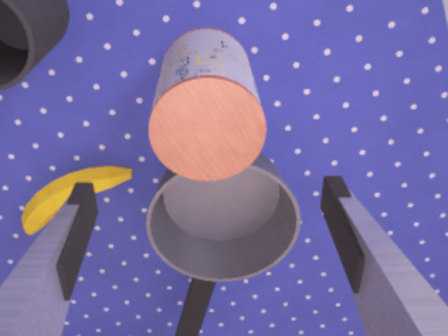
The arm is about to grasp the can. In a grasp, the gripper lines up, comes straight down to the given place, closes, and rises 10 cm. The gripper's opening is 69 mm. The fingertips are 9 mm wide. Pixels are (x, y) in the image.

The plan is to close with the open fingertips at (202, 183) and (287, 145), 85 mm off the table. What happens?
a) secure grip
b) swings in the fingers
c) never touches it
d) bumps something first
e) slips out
c
